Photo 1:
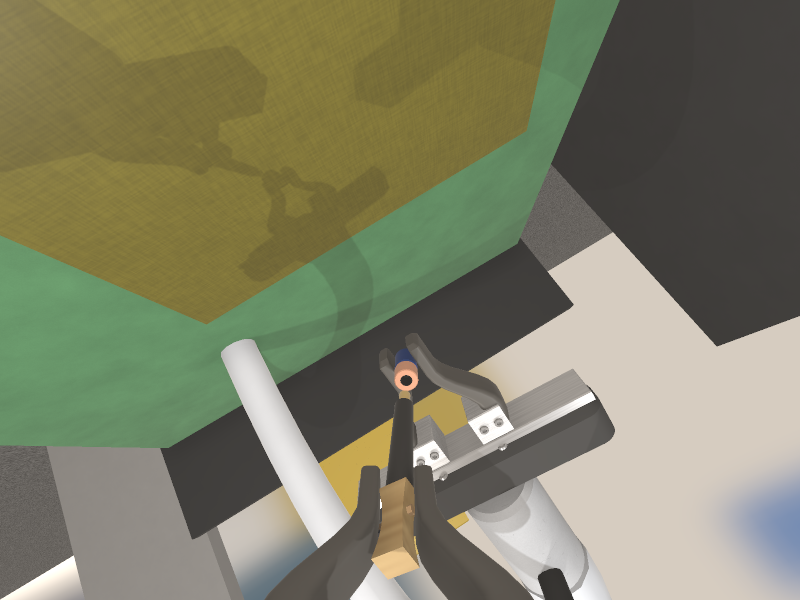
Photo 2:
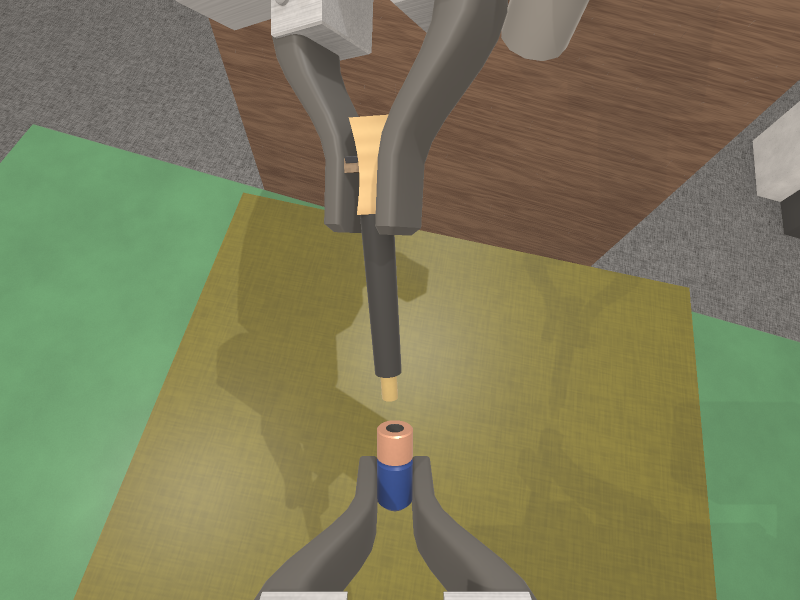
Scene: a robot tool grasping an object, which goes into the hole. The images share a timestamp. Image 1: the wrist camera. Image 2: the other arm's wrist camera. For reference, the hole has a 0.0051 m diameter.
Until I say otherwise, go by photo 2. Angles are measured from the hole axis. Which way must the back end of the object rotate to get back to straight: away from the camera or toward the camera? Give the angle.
Away from the camera, 2.3°

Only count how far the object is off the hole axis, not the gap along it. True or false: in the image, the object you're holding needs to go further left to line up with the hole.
False

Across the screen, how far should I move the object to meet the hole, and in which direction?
1 mm to the right

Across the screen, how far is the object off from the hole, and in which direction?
1 mm to the left

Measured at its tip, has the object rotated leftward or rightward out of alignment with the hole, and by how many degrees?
Rightward, 3.9°

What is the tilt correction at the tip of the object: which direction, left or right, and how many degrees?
Left, 3.9°

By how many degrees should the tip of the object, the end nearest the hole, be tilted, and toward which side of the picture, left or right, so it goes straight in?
3.9° to the left

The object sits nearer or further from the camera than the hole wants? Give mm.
Nearer, 1 mm.

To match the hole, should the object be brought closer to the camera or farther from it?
Farther
